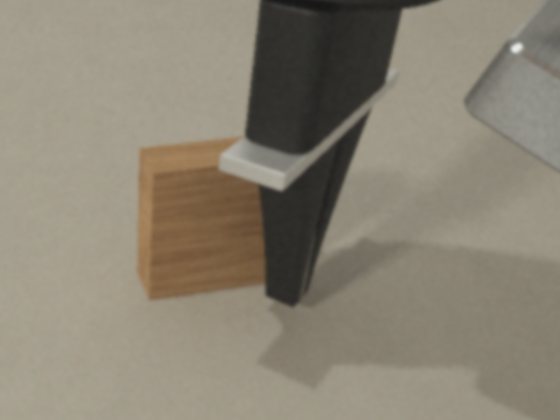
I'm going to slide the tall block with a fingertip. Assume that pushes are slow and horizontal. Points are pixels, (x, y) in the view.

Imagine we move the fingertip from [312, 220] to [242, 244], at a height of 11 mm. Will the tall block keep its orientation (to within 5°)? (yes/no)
yes
